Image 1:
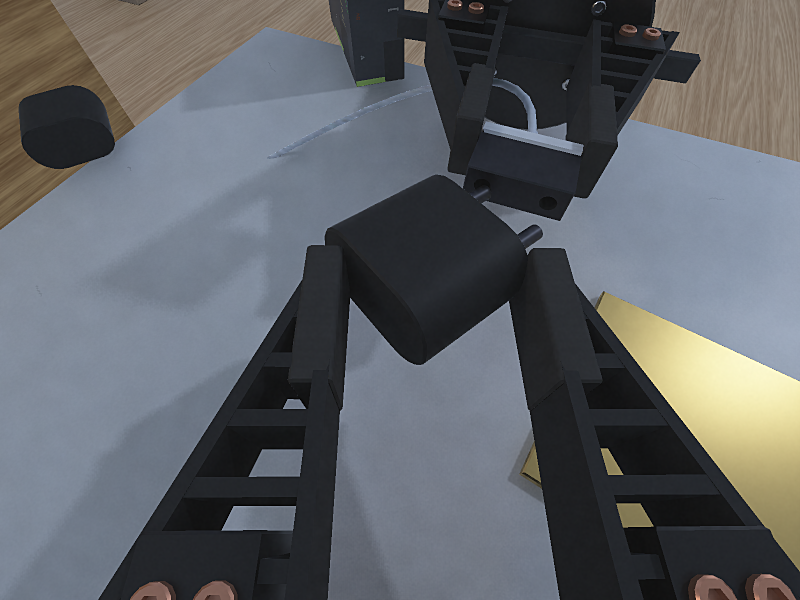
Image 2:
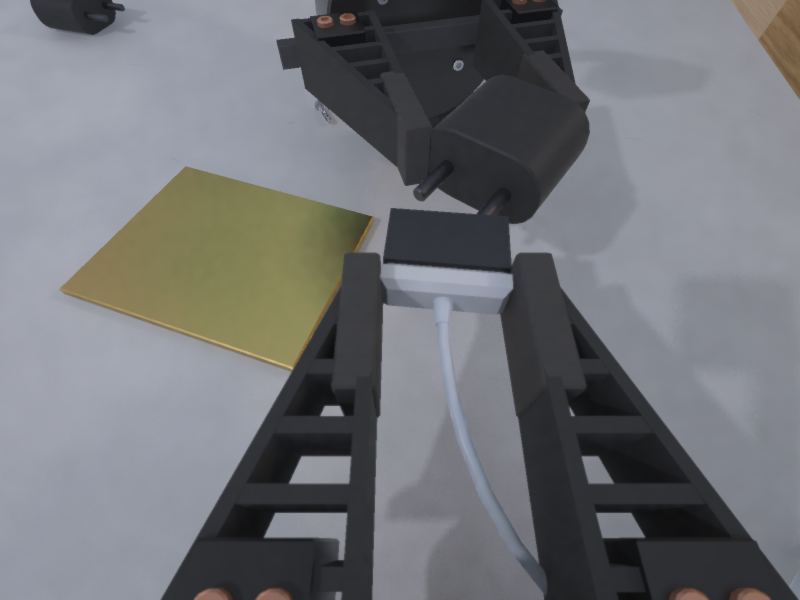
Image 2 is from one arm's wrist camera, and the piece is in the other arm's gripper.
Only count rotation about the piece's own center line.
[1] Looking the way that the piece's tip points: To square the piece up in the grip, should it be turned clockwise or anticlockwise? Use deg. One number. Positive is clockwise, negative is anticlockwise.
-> -1.8
